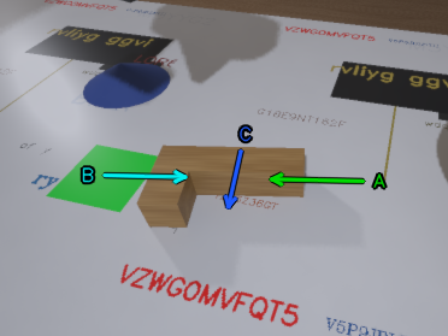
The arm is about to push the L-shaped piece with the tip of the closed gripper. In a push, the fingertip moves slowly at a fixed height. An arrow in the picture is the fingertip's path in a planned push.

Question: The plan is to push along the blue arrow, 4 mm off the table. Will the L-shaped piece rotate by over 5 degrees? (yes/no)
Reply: yes
